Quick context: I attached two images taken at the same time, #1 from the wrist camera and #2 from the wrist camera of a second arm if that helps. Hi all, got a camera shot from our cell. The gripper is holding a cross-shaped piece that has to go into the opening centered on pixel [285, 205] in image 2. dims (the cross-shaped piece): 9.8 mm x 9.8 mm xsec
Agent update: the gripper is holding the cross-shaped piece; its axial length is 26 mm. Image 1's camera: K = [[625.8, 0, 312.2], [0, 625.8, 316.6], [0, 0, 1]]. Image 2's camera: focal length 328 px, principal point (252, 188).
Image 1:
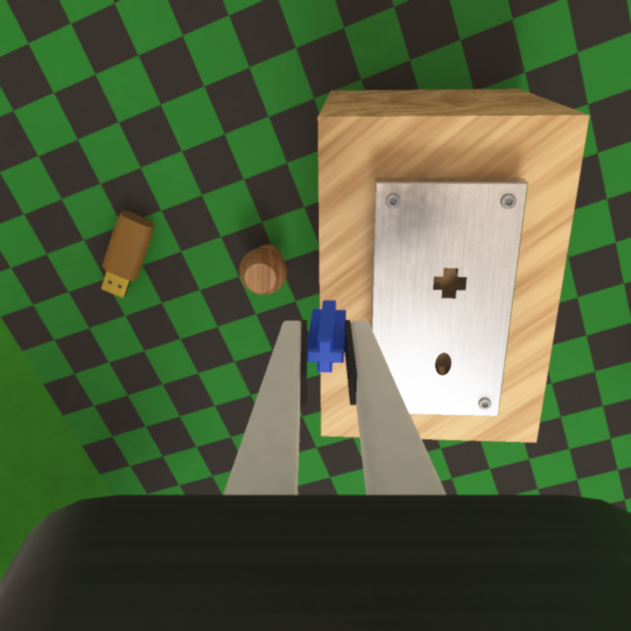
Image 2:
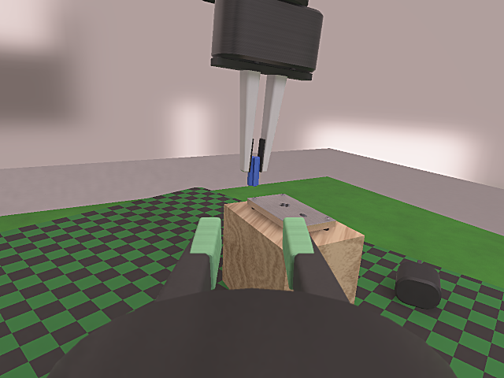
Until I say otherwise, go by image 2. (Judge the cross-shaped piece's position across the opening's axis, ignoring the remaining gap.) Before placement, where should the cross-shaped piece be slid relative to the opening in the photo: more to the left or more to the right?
It should be slid more to the right.
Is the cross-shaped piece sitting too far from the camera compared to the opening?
No
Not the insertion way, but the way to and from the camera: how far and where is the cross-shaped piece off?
21 mm too close to the camera
